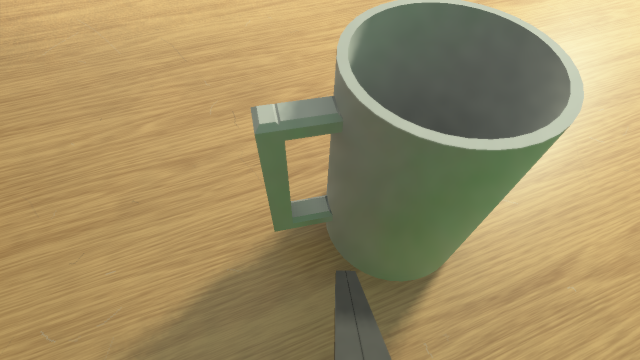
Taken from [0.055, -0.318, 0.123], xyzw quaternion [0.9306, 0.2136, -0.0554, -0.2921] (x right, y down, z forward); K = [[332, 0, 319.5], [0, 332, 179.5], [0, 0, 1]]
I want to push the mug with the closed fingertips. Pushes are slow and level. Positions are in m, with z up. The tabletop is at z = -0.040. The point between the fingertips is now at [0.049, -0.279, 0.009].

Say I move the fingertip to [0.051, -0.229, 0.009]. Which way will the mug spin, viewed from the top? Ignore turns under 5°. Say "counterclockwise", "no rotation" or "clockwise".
no rotation
